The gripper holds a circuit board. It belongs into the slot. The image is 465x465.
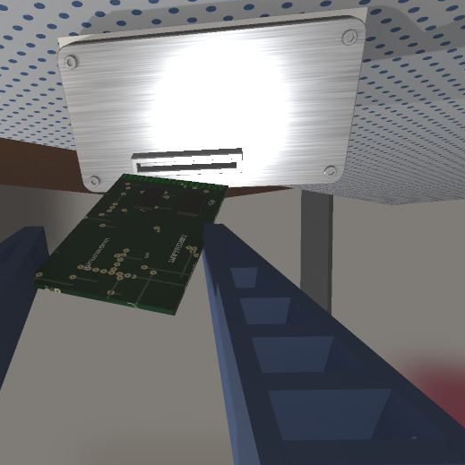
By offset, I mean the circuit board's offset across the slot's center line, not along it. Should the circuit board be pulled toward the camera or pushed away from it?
pushed

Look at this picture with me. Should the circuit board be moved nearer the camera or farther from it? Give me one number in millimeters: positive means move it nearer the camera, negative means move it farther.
-3.0 mm

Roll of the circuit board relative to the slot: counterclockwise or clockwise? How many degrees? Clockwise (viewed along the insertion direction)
clockwise, 5°

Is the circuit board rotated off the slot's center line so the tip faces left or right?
right

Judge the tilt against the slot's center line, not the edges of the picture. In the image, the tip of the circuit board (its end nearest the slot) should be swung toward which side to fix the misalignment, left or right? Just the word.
left

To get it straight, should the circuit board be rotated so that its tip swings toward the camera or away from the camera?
Away from the camera

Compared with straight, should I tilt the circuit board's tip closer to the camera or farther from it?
Farther from the camera.
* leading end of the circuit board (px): [174, 181]
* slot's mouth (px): [186, 165]
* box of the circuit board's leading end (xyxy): [123, 173, 228, 189]
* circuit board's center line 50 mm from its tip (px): [119, 265]
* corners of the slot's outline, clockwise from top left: [137, 164], [236, 159], [236, 167], [138, 171]
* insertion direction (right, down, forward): [0.13, -0.59, 0.80]
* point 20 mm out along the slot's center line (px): [181, 186]
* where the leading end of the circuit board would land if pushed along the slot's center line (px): [181, 156]
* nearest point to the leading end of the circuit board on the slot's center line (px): [180, 191]
